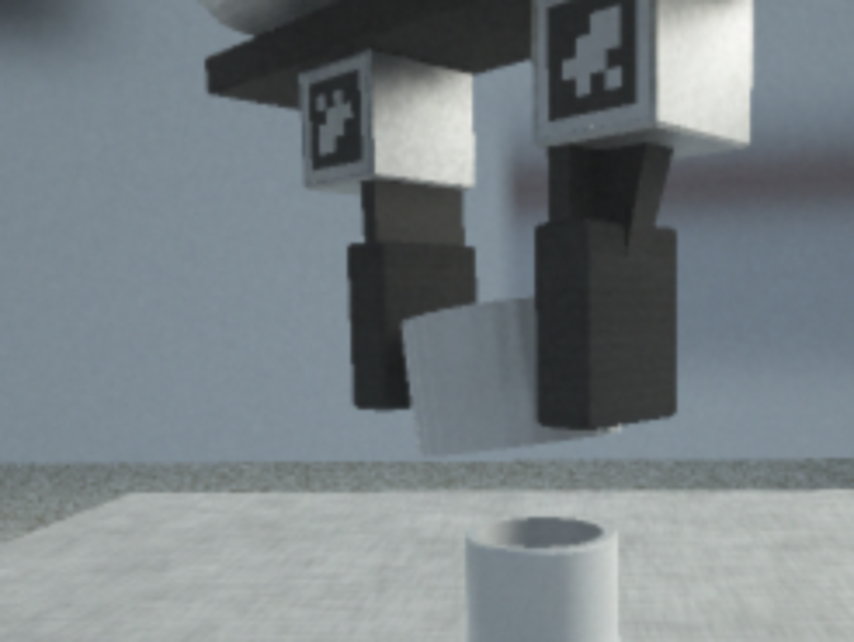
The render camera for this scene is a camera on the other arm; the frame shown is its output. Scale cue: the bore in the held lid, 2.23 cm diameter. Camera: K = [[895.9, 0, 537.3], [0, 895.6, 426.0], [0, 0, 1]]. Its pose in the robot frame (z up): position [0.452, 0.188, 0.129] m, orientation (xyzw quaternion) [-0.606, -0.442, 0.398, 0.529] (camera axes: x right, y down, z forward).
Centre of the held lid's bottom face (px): [519, 443]
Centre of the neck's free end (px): [540, 531]
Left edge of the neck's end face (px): [467, 532]
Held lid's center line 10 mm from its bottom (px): [509, 370]
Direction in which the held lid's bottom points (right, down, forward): [0.13, 0.99, 0.01]
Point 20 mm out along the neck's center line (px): [538, 383]
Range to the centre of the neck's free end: 12.1 cm
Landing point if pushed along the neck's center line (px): [520, 527]
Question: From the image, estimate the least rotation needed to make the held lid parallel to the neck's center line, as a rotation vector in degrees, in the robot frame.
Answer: [-4, 8, 0]
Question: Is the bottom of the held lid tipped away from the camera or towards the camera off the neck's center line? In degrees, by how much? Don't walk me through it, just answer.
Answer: 7° towards
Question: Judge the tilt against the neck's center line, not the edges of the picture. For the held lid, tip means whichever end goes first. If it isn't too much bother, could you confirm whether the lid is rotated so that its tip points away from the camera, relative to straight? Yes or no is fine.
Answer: No
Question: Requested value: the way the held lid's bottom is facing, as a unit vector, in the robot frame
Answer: [0.14, 0.07, -0.99]
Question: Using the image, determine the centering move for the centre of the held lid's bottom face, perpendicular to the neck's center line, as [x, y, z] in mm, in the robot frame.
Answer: [3.3, 1.8, 0.0]
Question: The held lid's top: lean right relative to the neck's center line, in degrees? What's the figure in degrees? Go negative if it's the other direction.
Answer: -6
